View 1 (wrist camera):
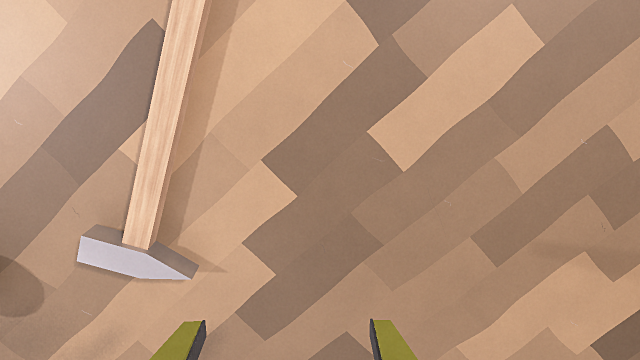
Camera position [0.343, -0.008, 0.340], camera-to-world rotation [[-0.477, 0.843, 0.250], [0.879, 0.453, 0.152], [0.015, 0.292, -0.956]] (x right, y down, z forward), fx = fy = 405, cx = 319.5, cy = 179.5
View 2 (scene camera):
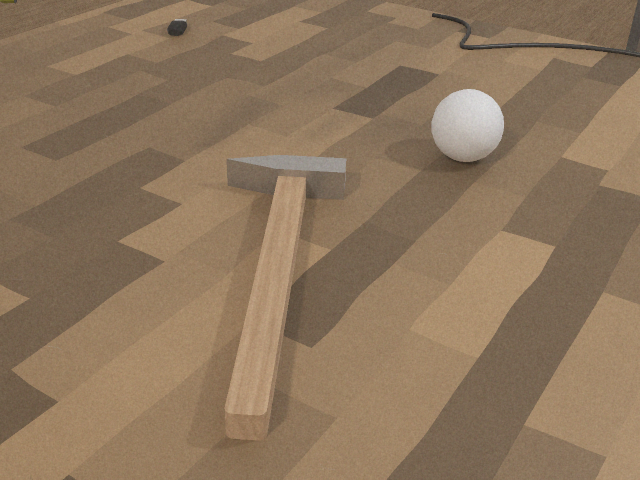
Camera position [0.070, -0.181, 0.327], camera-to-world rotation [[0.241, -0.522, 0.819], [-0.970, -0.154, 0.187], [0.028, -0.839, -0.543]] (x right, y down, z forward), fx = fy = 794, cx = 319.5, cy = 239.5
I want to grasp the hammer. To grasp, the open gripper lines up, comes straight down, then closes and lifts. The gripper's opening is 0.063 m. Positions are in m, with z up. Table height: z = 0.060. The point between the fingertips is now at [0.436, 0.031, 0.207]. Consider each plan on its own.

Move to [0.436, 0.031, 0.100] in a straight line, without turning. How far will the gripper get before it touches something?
All the way

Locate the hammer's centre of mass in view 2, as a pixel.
[294, 189]

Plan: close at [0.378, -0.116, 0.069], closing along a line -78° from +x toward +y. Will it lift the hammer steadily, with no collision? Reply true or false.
false

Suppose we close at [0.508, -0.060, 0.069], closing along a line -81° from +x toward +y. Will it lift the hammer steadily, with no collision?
Yes
